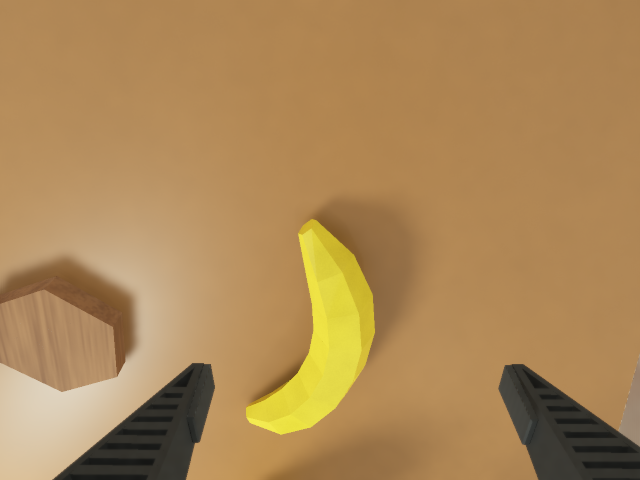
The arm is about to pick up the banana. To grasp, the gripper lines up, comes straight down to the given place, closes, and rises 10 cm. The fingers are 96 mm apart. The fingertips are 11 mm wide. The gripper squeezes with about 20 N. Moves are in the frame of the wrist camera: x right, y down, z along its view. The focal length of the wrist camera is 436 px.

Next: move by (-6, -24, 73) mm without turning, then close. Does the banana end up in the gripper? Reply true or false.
false

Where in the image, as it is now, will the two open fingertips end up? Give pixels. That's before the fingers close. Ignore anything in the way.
(236, 282) and (428, 282)

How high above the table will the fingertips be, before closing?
31 mm
